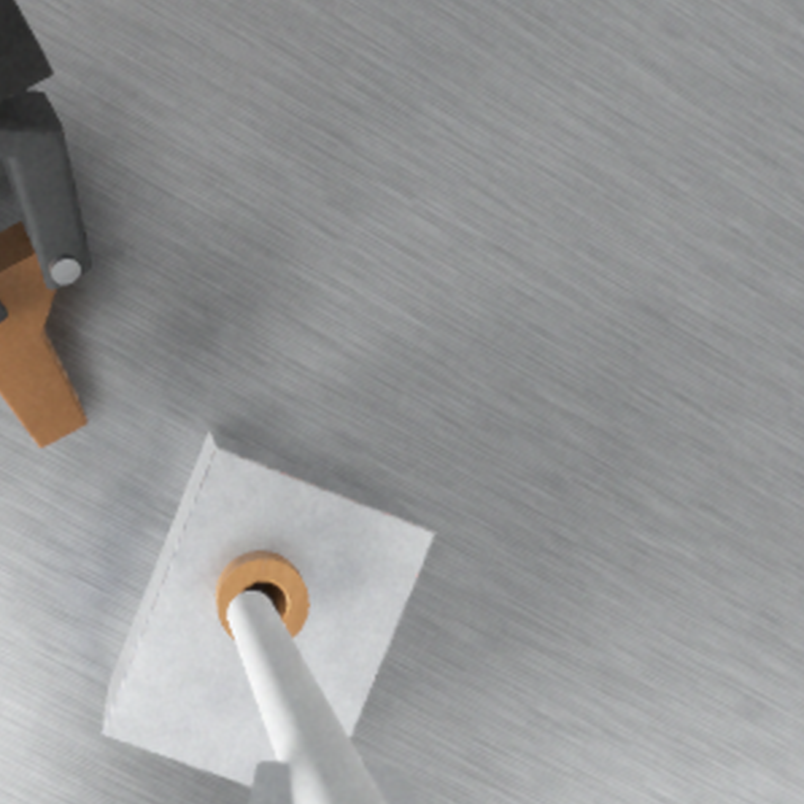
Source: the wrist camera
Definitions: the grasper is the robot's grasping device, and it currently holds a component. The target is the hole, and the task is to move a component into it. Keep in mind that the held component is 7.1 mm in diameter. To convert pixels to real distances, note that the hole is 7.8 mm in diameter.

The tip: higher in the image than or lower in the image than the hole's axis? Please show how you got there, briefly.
Tip at (251, 613), hole at (263, 604)
Gap along the axis ≈ 12.8 mm
Pushed straight in, it lands at (245, 594)
Its miss has a component of 10.5 px toward the top of the picture
Scale that way ≈ 6.0 px/mm
Offset = 10.5 / 6.0 = 1.8 mm
So: higher
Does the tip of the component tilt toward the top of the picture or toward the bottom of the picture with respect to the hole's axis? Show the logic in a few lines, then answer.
Tip at (251, 613)
50 mm back along its center line: (292, 704)
If it were straight, that would be at (283, 723)
The difference has a component of 19.1 px toward the top of the picture
At about 8.75 px/mm, that's 19.1 / 8.75 = 2.2 mm
Its rear end leans asin(2.2 / 50) = 3° that way, so its tip points toward the bottom of the picture
So: down
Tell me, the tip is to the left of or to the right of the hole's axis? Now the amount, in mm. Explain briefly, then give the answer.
Tip at (251, 613), hole at (263, 604)
Gap along the axis ≈ 12.8 mm
Pushed straight in, it lands at (245, 594)
Its miss has a component of 18.0 px to the left
Scale that way ≈ 6.12 px/mm
Offset = 18.0 / 6.12 = 2.9 mm
So: 2.9 mm left
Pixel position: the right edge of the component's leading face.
(274, 613)
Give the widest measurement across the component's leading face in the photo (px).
47
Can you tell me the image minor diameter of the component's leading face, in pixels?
46
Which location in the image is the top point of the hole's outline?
(263, 581)
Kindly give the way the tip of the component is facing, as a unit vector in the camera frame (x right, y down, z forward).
[-0.11, -0.08, 0.99]
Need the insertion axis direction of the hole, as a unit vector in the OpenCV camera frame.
[-0.09, -0.13, 0.99]
